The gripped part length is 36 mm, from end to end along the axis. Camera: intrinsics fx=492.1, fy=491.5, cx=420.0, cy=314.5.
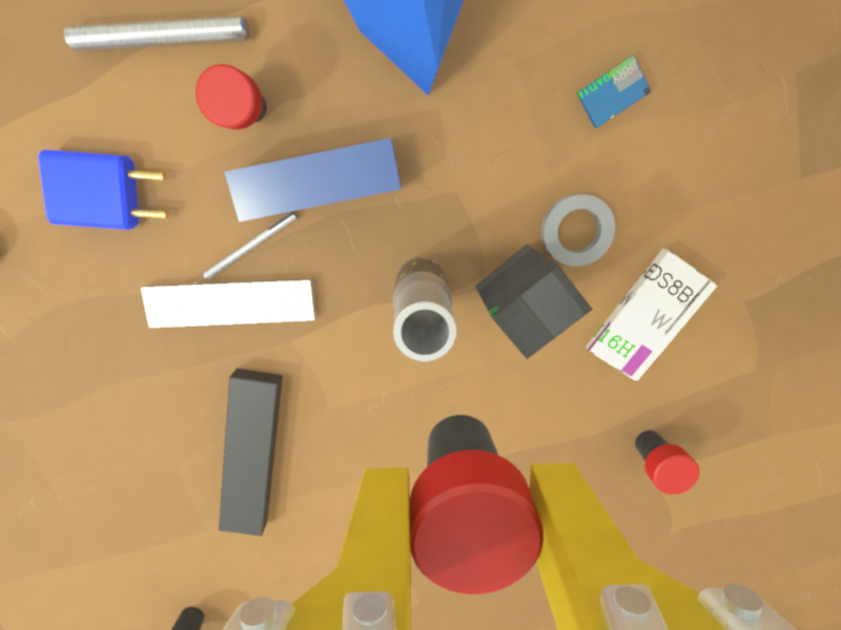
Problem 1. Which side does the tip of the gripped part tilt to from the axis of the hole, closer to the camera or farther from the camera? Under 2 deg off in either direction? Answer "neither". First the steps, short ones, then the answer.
If it were straight, the gripped part would be seen about 32° from end-on
It's seen about 32° from end-on
Its back end leans 32 - 32 = 0°
=> neither

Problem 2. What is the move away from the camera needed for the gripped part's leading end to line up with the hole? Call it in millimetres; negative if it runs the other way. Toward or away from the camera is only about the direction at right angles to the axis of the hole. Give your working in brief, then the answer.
Tip at (459, 443), hole at (425, 332)
Gap along the axis ≈ 69.5 mm
Pushed straight in, it lands at (443, 347)
Its miss has a component of 17.5 px farther from the camera
Scale that way ≈ 2.41 px/mm
Offset = 17.5 / 2.41 = 7.3 mm
=> -7.3

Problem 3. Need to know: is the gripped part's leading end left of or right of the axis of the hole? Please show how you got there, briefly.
Tip at (459, 443), hole at (425, 332)
Gap along the axis ≈ 69.5 mm
Pushed straight in, it lands at (443, 347)
Its miss has a component of 15.9 px right
Scale that way ≈ 2.56 px/mm
Offset = 15.9 / 2.56 = 6.2 mm
=> right

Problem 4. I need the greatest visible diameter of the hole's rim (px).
48

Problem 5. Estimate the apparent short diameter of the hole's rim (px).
46

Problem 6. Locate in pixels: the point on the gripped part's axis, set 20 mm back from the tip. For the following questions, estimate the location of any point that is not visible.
(468, 492)

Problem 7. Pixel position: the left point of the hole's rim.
(401, 335)

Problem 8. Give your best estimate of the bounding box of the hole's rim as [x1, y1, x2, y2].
[400, 309, 449, 355]

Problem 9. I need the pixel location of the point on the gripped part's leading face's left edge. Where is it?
(428, 447)

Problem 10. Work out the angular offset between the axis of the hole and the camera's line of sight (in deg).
19

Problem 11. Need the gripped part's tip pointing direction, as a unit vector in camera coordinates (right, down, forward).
[-0.02, -0.29, 0.96]
